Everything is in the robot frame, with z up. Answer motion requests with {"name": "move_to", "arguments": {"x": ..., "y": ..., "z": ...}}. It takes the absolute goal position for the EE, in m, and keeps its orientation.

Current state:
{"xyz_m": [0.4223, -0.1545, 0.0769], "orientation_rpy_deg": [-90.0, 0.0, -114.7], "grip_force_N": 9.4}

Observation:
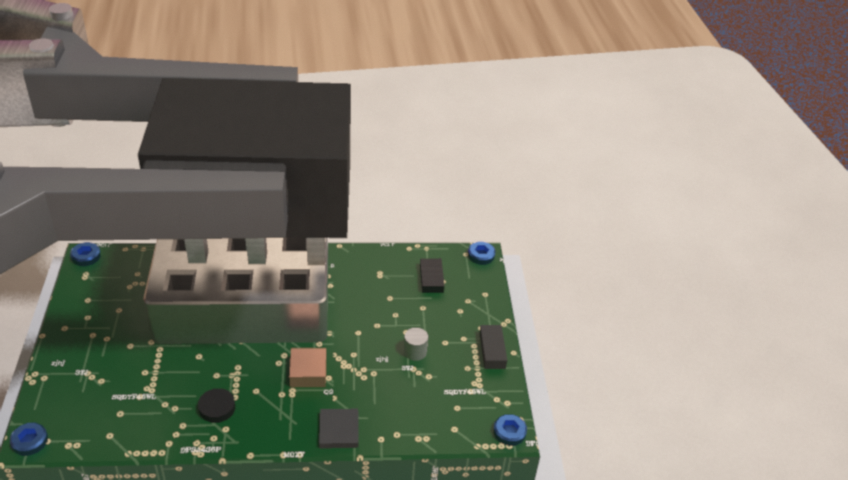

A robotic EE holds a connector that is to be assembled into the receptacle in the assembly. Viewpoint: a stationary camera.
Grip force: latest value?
9.4 N
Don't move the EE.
{"name": "move_to", "arguments": {"x": 0.4223, "y": -0.1545, "z": 0.0769}}
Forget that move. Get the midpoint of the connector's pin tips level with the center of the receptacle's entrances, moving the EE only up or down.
{"name": "move_to", "arguments": {"x": 0.4223, "y": -0.1545, "z": 0.0688}}
